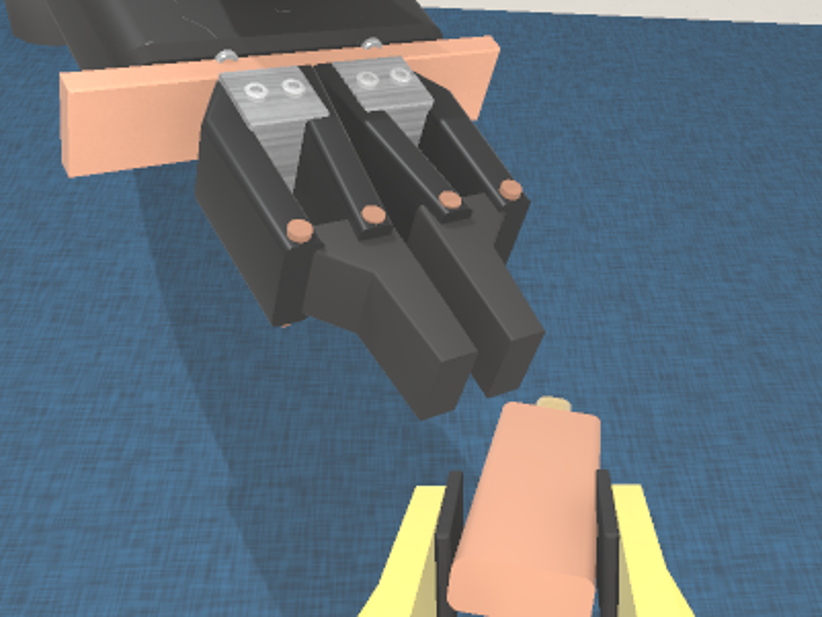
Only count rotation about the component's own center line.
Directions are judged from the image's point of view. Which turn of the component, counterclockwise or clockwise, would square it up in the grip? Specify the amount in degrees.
counterclockwise, 9°
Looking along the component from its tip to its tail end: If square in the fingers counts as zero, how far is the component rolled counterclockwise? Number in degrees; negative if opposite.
9
